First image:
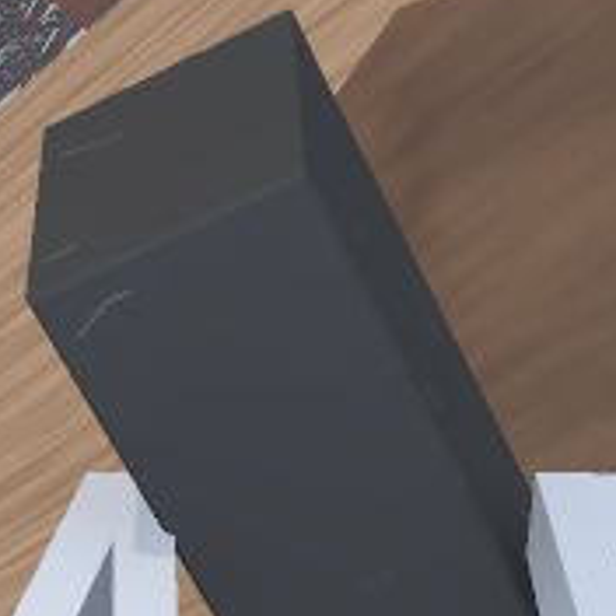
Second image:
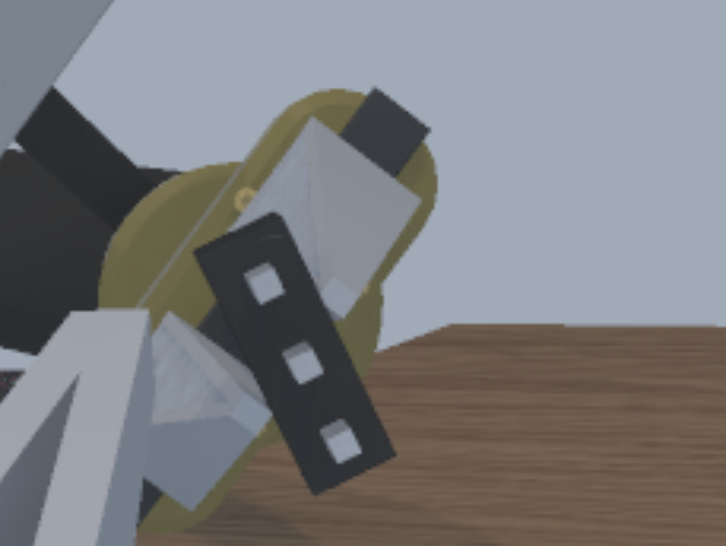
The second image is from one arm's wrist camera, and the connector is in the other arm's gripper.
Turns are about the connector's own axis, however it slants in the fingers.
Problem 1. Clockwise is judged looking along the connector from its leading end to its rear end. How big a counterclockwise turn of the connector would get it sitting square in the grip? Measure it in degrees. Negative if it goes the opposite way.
28
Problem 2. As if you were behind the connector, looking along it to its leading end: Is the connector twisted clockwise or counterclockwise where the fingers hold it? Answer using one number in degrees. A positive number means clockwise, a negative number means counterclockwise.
-28
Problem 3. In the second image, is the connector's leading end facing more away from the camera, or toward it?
Toward
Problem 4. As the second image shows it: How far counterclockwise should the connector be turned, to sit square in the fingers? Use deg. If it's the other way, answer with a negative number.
28
